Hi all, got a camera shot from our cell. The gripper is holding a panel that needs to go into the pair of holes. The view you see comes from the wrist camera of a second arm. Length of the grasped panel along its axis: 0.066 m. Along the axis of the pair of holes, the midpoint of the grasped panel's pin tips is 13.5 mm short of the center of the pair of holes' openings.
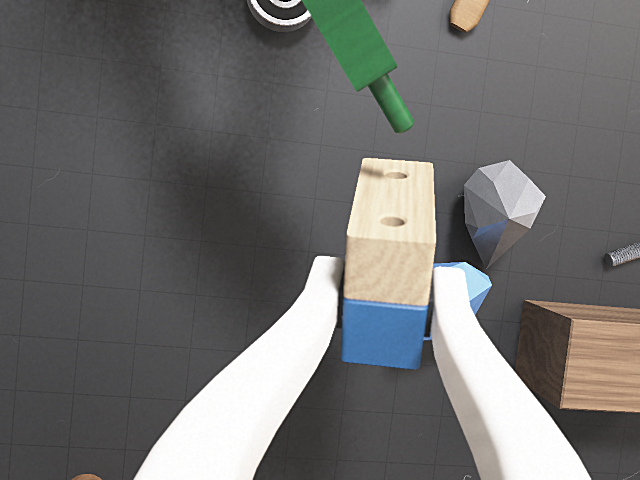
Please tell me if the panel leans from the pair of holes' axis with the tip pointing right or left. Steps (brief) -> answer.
Tip at [398, 114]
20 mm back along its center line: [353, 38]
If it were straight, that would be at [405, 24]
The difference has a component of 50.7 px left
At about 4.63 px/mm, that's 50.7 / 4.63 = 11.0 mm
Its back end leans asin(11.0 / 20) = 33° that way, so its tip points right
Answer: Right
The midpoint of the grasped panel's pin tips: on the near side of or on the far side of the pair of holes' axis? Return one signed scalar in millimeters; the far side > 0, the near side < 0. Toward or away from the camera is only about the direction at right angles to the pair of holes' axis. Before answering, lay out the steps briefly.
Tip at [398, 114], pair of holes at [394, 195]
Gap along the axis ≈ 13.5 mm
Pushed straight in, it lands at [393, 169]
Its miss has a component of 25.7 px to the far side
Scale that way ≈ 1.75 px/mm
Offset = 25.7 / 1.75 = 14.7 mm
Answer: 14.7
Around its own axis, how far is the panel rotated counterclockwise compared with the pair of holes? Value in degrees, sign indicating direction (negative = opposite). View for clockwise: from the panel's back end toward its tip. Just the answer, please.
11
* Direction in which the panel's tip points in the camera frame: [0.53, 0.76, 0.38]
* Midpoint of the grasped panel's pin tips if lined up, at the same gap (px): [399, 136]
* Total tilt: 33 degrees
